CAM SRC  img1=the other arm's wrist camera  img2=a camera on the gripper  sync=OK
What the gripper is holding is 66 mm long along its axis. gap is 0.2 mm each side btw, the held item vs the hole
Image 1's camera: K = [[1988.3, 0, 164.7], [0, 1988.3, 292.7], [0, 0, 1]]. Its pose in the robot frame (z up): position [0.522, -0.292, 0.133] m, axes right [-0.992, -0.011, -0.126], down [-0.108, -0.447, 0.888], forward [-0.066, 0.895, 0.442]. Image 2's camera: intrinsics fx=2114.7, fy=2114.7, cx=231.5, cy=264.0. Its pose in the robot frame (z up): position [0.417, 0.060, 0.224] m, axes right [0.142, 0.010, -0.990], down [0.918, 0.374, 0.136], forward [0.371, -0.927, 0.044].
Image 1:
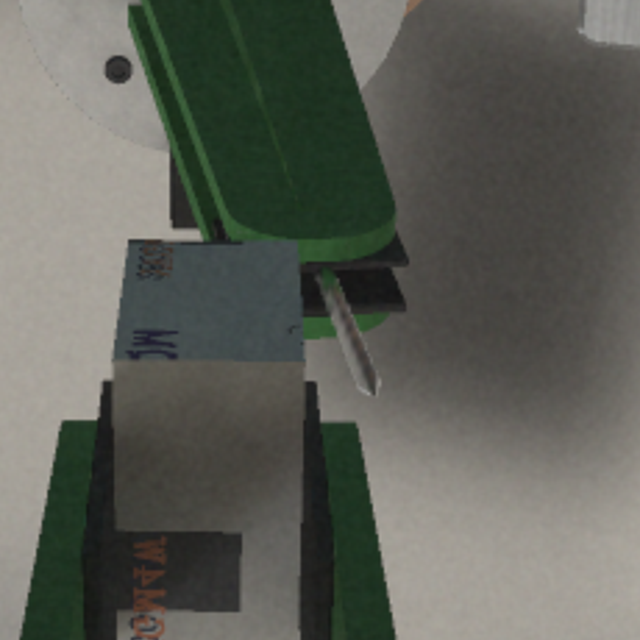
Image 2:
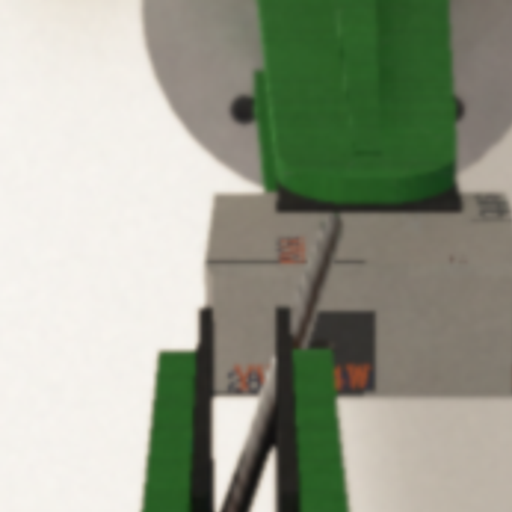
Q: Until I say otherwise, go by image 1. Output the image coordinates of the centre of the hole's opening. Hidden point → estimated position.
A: [193, 443]
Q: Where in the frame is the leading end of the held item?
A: [374, 396]
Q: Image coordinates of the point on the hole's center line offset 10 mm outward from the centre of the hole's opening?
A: [195, 393]
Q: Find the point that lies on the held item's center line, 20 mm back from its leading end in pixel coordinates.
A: [348, 333]
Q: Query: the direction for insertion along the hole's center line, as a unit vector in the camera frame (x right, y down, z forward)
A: [-0.04, 0.41, -0.91]
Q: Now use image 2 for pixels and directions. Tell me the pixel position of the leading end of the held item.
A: [337, 214]
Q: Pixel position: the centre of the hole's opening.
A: [321, 350]
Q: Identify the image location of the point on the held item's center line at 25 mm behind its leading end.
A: [300, 322]
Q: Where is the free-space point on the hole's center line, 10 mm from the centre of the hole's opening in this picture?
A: [322, 388]
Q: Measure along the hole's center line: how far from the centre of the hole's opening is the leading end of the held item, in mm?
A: 7.2 mm
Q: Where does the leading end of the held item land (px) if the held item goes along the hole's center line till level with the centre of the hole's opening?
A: [336, 192]
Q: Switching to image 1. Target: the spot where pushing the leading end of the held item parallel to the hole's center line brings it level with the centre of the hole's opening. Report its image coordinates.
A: [378, 432]
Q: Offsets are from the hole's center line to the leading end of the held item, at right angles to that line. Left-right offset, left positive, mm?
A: -16.9 mm
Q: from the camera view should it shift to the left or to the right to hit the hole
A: to the left
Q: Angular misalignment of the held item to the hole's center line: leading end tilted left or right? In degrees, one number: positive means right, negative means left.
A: +4
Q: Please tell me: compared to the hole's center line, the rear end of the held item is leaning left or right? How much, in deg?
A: 4° left
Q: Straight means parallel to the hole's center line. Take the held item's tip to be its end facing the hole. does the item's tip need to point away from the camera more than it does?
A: yes
